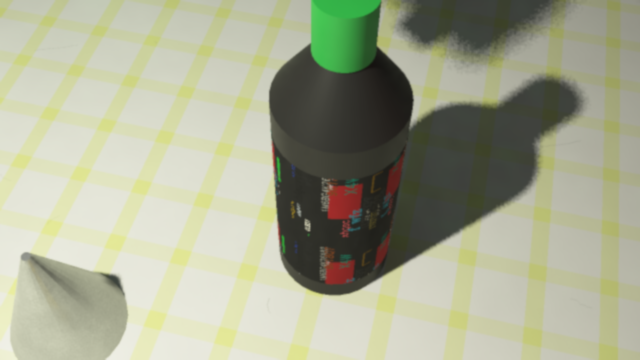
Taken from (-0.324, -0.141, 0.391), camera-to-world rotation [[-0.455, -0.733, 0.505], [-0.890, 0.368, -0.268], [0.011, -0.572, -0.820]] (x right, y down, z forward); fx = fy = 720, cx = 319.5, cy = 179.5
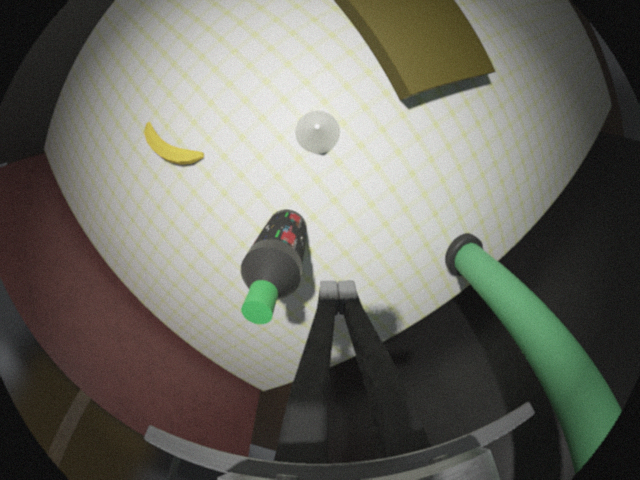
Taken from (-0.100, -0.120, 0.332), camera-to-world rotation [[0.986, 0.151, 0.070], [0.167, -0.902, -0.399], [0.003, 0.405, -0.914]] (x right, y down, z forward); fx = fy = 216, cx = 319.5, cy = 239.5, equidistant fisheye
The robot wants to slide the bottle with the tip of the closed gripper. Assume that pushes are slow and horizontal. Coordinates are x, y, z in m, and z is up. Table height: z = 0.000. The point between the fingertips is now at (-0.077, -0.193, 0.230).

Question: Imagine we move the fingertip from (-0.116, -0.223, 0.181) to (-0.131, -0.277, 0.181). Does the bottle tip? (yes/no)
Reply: yes
